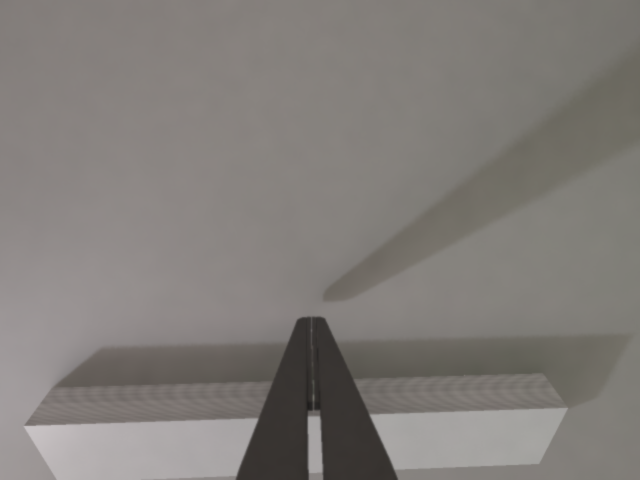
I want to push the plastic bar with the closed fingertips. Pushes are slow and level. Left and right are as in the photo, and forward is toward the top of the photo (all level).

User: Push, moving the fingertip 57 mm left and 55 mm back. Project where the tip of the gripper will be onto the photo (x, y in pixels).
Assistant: [179, 422]

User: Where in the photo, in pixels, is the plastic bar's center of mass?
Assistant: [304, 427]

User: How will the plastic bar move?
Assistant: It slides, and turns counterclockwise by about 10° (seen from above).
